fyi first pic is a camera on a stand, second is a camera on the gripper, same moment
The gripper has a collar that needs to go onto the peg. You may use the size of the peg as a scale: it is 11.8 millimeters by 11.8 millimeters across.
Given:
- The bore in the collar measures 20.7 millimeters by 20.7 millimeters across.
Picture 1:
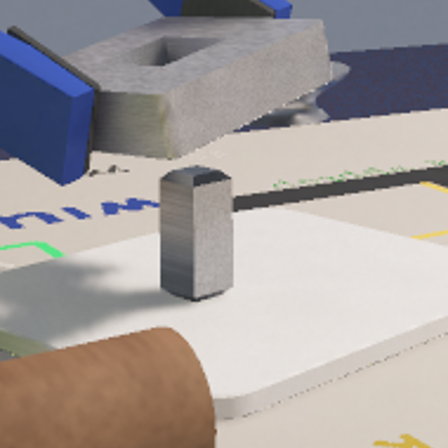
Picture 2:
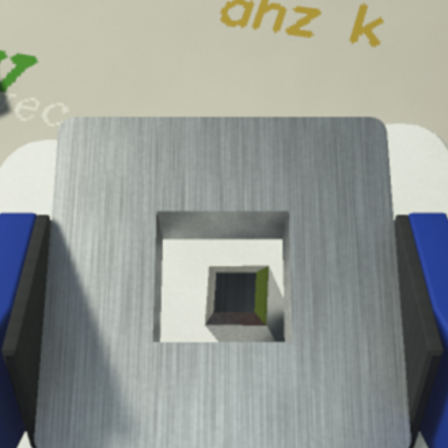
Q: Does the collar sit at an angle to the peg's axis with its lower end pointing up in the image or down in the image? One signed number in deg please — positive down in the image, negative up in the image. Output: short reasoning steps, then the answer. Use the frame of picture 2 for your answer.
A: Lower end at x=222, y=297
10 mm back along its center line: x=222, y=281
If it were straight, that would be at x=209, y=278
The difference has a component of 4.0 px down in the image
At about 6.02 px/mm, that's 4.0 / 6.02 = 0.7 mm
Its tail end leans asin(0.7 / 10) = 4° that way, so its lower end points up in the image
Final answer: -4

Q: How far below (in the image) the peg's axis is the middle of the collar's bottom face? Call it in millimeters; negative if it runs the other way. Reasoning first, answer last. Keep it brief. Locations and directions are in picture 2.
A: Lower end at x=222, y=297, peg at x=235, y=291
Gap along the axis ≈ 13.3 mm
Pushed straight on, it lands at x=237, y=319
Its miss has a component of 27.3 px down in the image
Scale that way ≈ 5.17 px/mm
Offset = 27.3 / 5.17 = 5.3 mm
Final answer: +5.3

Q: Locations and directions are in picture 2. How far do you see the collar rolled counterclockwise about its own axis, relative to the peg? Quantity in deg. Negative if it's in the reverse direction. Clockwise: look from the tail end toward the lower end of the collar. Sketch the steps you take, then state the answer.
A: Across its lower end, its midline runs from x=64, y=297 to x=380, y=297
Matched to the peg, that would run from x=65, y=288 to x=380, y=306
So it's rolled about 3° counterclockwise
Final answer: +3

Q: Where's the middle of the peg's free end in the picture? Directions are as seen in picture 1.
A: x=195, y=170

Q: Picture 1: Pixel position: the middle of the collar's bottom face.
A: x=176, y=110

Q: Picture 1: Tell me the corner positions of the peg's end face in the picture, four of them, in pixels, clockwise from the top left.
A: x=170, y=170, x=196, y=165, x=219, y=170, x=194, y=175

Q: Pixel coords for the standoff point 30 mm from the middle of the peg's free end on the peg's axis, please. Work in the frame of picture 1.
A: x=193, y=40

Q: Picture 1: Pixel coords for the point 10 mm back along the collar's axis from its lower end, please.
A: x=167, y=69

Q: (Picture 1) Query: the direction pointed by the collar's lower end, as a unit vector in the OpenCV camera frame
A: [0.15, 0.94, 0.30]

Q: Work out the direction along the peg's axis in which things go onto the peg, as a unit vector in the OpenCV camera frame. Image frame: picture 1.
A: [-0.02, 0.98, 0.18]

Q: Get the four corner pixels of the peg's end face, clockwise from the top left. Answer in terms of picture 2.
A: x=216, y=272, x=256, y=272, x=254, y=312, x=213, y=312

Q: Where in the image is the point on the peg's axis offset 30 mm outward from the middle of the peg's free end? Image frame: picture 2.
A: x=198, y=231

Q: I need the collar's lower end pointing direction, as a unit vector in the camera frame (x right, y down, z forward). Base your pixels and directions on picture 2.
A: [0.00, 0.33, 0.94]

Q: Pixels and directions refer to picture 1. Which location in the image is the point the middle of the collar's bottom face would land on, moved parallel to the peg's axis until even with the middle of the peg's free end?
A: x=177, y=167

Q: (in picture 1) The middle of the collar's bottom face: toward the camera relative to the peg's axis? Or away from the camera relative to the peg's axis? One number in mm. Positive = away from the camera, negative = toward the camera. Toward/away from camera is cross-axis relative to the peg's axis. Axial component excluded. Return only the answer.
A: +3.5

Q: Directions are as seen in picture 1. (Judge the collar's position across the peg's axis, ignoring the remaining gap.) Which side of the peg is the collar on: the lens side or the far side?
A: the far side

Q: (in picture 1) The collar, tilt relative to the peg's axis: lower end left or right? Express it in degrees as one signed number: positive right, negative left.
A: +11

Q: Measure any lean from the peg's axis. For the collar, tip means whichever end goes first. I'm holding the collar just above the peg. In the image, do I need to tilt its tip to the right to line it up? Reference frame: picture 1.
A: No
